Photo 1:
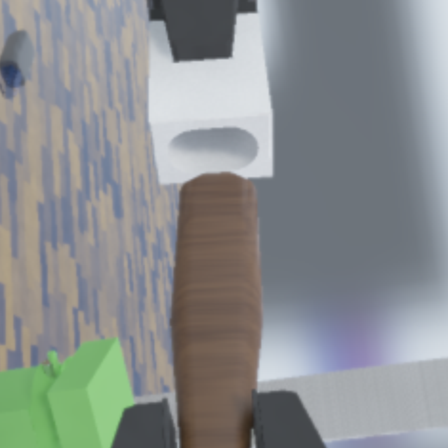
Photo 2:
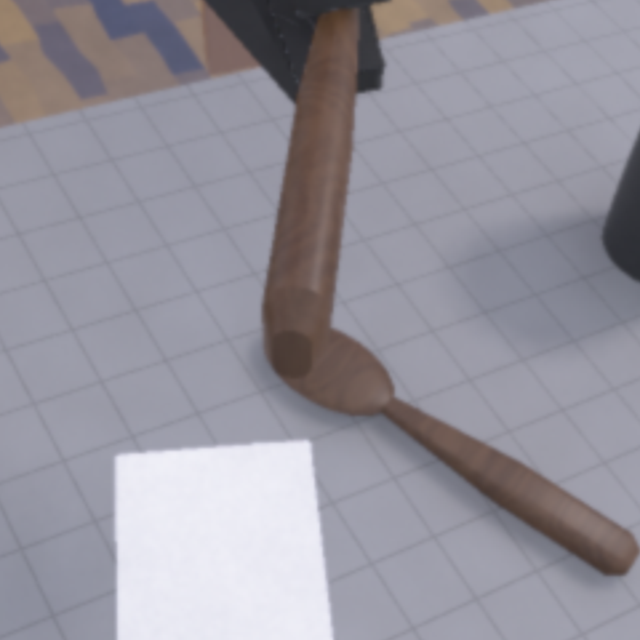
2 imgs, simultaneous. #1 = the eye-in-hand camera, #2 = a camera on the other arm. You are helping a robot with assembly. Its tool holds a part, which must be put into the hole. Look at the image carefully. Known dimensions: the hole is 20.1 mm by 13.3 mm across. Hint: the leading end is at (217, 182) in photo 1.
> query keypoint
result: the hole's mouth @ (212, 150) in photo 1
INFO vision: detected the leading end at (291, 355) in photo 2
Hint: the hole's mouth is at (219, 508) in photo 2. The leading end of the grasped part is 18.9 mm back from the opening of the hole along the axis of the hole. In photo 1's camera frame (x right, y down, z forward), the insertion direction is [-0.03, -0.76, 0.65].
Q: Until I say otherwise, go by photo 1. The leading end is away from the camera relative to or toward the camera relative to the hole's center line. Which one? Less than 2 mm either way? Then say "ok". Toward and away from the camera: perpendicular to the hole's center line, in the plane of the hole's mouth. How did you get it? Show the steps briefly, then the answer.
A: Photo 1: leading end at (217, 182), hole at (212, 150)
Photo 2: leading end at (291, 355), hole at (219, 508)
Let g be the gap along the axis, d the offset away from photo 1's camera, and s the offset to the right in photo 1
s ≈ 0.6 mm
In photo 1 it looks 6.1 mm out along the axis: 0.69 g + 0.73 d = 6.1
In photo 2 it looks 9.5 mm across the axis (right is positive): -1.0 d - 0.03 s = 9.5
Solving: g = 18.9 mm, d = -9.5 mm
So: toward

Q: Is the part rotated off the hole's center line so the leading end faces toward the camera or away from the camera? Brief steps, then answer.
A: If it were straight, the part would be seen about 46° from end-on
It's seen about 34° from end-on
Its tail end leans 46 - 34 = 12° toward the camera, so its leading end points away from the camera
So: away
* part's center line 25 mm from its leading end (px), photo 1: (217, 264)
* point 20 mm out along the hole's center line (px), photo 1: (217, 219)
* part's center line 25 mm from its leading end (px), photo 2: (313, 201)
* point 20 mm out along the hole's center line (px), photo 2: (209, 357)
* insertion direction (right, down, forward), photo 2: [0.06, 0.84, -0.53]
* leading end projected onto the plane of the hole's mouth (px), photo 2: (307, 498)
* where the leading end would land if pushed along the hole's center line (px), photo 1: (213, 117)
